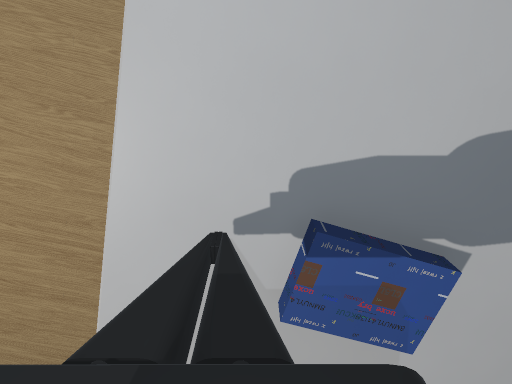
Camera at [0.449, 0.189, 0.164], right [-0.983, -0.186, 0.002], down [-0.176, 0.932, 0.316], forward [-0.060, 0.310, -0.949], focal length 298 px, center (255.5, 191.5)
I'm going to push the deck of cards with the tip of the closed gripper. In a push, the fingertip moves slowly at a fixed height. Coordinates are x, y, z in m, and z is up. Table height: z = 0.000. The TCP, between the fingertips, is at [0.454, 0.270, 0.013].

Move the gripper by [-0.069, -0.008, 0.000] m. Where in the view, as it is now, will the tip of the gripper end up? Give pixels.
[341, 247]

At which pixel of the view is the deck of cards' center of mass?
[363, 288]

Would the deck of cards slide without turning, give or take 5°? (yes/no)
no

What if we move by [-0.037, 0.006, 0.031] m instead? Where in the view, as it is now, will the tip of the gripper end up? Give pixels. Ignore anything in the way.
[286, 294]

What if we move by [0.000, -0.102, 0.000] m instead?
[251, 42]

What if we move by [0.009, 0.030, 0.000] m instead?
[196, 282]
